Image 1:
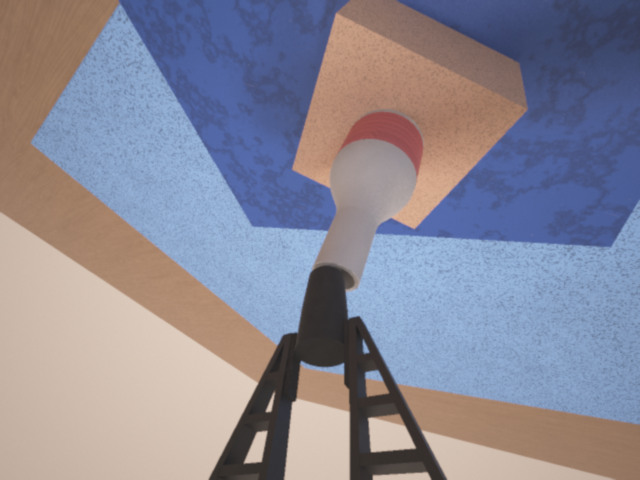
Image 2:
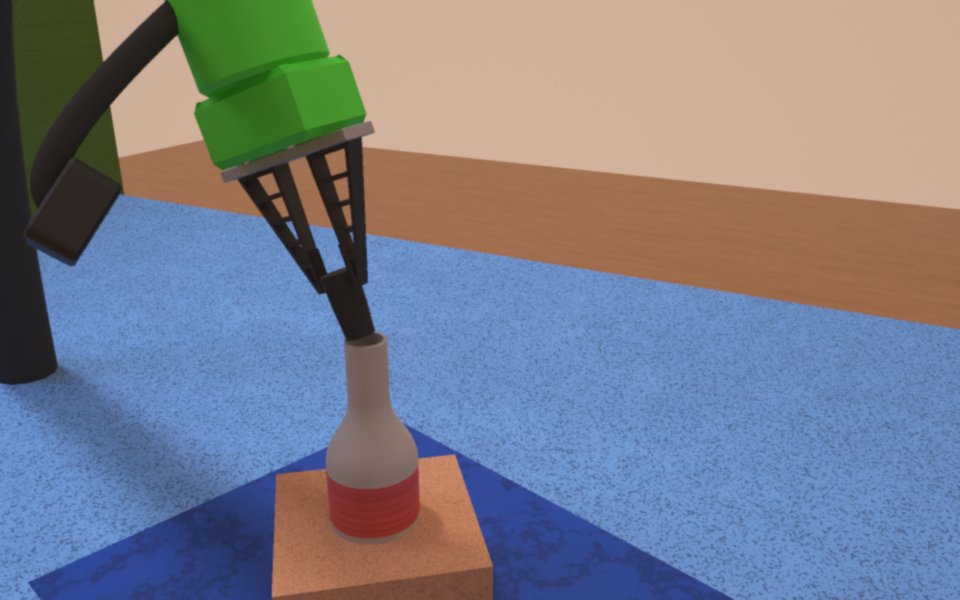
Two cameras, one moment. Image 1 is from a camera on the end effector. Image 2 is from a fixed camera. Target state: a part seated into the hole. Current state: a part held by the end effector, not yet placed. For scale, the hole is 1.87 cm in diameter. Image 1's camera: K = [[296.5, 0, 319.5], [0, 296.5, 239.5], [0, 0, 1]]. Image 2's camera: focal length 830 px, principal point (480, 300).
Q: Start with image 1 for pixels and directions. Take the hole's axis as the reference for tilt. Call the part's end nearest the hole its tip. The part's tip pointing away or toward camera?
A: away
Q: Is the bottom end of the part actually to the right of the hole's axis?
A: No
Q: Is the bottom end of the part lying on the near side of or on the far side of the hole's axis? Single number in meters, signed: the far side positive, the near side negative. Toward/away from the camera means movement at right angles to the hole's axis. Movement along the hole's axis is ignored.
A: -0.003
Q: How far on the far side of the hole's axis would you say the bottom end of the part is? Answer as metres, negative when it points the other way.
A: -0.003
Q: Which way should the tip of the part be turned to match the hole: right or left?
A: Right
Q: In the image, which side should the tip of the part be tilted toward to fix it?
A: Right
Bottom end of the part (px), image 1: (326, 278)
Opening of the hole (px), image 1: (334, 277)
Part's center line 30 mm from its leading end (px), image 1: (323, 339)
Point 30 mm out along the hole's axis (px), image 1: (312, 338)
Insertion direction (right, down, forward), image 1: [0.33, -0.73, 0.60]
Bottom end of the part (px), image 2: (360, 335)
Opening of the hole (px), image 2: (365, 339)
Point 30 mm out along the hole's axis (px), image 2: (362, 285)
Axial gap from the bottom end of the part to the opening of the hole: 0.004 m
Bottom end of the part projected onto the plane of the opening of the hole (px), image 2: (361, 342)
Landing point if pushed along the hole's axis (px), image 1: (329, 271)
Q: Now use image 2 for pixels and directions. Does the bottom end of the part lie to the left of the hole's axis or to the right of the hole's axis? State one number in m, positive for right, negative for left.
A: -0.002
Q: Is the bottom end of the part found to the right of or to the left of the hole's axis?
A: Left
